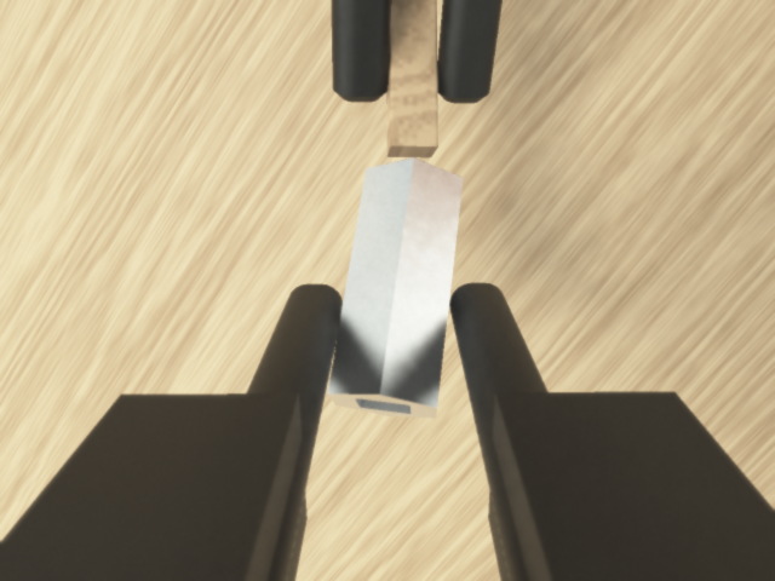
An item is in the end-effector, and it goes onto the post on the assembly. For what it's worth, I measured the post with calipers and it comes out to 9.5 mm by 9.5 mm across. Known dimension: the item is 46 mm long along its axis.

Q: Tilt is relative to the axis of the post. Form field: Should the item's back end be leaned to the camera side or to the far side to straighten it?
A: The back end should be leaned 19° to the far side.
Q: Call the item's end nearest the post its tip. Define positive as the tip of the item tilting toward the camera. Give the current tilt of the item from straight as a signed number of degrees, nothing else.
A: -19
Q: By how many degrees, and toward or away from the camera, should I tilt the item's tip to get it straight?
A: 19 degrees, toward the camera.
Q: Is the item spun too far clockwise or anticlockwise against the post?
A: anticlockwise
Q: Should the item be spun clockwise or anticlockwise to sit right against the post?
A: clockwise
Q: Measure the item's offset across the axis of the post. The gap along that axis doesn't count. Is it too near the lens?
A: No
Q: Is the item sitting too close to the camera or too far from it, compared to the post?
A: Too far
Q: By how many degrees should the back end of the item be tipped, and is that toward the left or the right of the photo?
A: 7°, toward the right.
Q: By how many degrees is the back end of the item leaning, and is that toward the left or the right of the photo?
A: 7°, toward the left.
